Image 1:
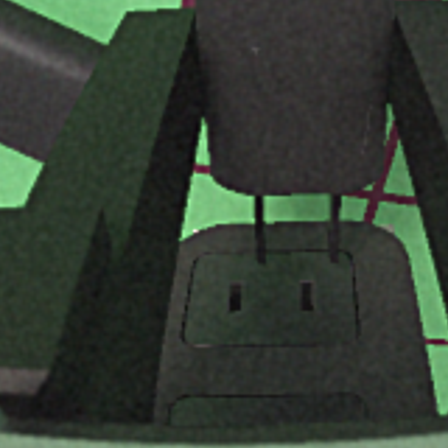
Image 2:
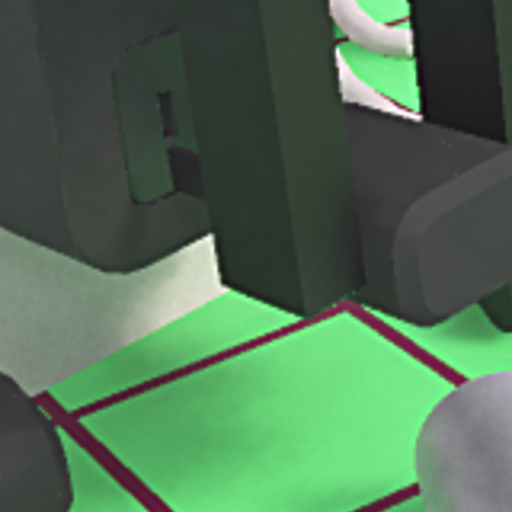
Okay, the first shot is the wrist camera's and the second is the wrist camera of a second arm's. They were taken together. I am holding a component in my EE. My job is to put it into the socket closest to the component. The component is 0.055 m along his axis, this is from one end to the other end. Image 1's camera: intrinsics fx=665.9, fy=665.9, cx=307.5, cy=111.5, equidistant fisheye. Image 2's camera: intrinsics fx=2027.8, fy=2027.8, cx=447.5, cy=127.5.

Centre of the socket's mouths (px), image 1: (271, 295)
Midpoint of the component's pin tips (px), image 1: (297, 253)
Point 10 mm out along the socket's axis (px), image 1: (267, 254)
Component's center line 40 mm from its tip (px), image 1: (295, 49)
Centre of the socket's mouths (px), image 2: (201, 99)
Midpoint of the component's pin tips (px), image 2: (206, 150)
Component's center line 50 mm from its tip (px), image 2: (457, 232)
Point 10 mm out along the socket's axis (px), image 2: (247, 114)
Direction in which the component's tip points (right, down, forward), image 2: [-0.71, -0.20, 0.67]
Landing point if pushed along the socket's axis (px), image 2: (180, 141)
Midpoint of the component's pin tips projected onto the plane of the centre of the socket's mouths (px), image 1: (298, 276)
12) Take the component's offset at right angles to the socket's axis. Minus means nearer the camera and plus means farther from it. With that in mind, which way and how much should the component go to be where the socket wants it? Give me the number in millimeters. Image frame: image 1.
-4.4 mm
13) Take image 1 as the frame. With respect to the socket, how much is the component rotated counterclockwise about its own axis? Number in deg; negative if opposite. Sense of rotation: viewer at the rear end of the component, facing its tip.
1
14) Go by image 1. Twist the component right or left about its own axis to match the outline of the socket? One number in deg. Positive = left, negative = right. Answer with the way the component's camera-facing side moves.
1
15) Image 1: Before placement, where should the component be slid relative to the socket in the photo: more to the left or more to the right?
It should be slid more to the left.
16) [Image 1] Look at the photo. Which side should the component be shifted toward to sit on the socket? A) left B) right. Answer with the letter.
A
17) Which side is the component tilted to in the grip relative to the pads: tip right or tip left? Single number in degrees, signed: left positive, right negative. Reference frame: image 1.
1
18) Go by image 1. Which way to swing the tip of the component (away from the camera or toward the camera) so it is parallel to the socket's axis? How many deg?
Toward, 2°
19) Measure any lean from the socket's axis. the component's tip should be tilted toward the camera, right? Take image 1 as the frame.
yes
